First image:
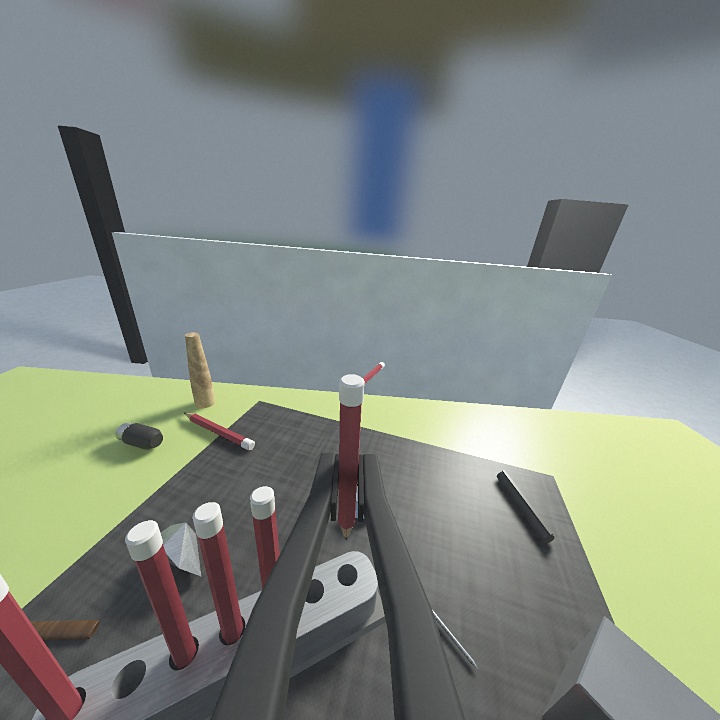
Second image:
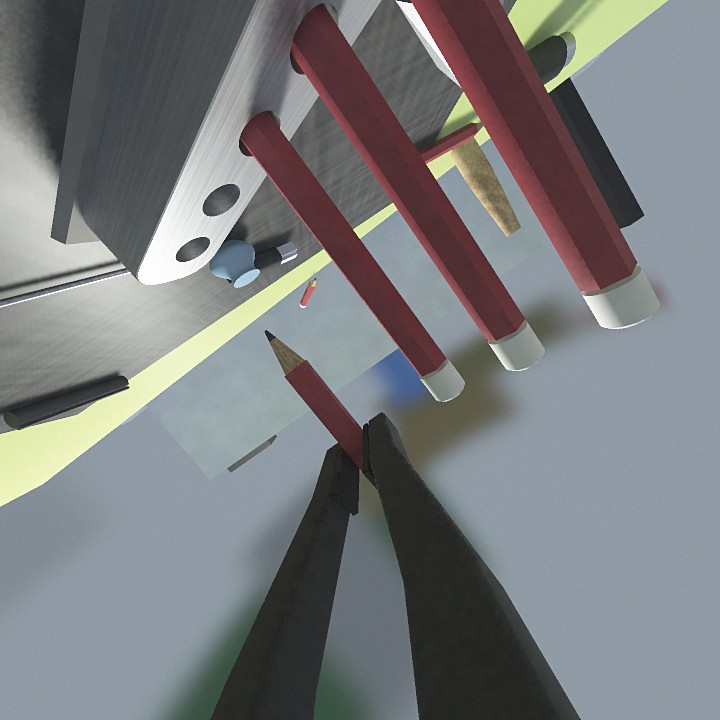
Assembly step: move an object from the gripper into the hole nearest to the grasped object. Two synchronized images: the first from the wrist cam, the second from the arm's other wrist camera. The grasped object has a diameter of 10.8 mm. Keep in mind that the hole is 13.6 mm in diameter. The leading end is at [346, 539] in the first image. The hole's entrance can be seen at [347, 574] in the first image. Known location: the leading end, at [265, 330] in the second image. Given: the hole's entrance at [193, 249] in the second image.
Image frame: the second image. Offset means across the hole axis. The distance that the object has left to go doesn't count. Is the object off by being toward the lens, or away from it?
Toward the lens, 3 mm.

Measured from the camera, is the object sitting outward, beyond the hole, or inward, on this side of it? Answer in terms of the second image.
Inward

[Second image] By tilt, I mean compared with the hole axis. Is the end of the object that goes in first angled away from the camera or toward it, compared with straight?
away

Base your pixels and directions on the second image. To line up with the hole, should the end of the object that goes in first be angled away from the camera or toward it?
toward

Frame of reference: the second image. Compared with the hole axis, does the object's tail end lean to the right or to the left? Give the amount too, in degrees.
Left, 2 degrees

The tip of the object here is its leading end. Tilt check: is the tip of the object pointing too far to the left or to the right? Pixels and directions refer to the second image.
right

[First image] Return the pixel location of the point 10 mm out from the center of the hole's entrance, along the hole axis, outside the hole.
[347, 564]

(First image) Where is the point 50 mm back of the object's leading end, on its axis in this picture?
[348, 481]

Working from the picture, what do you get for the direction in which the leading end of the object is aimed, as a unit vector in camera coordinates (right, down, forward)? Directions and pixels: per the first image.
[-0.04, 0.89, 0.45]

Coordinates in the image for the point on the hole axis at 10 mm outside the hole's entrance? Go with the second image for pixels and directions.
[213, 272]

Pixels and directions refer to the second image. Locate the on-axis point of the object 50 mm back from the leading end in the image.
[347, 432]

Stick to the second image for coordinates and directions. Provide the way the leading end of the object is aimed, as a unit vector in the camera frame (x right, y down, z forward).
[-0.61, -0.79, -0.10]

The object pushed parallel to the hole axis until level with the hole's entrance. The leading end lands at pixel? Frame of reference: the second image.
[192, 245]

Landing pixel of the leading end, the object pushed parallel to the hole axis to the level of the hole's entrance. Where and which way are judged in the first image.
[344, 579]
